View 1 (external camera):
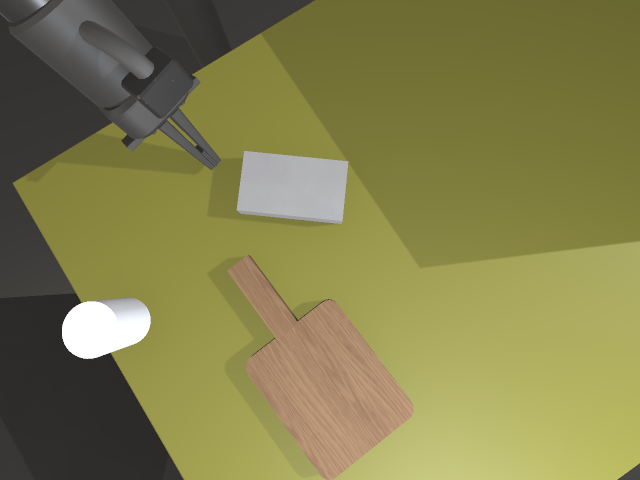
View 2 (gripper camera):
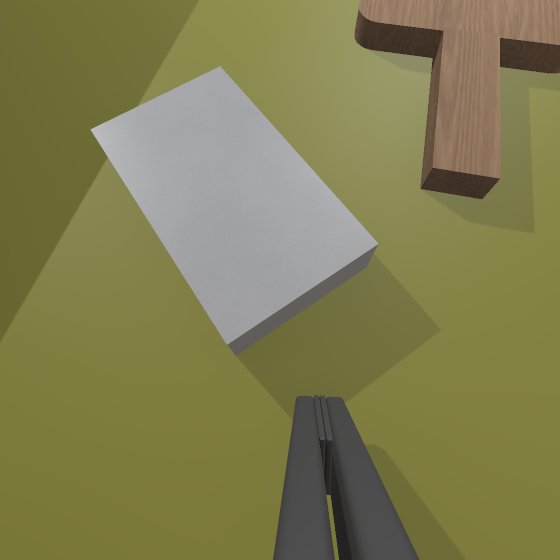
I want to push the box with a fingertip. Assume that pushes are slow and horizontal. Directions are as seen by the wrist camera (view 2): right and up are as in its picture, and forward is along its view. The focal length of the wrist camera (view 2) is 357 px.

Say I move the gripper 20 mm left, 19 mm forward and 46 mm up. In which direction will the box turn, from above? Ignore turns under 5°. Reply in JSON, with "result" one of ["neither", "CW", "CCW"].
{"result": "neither"}
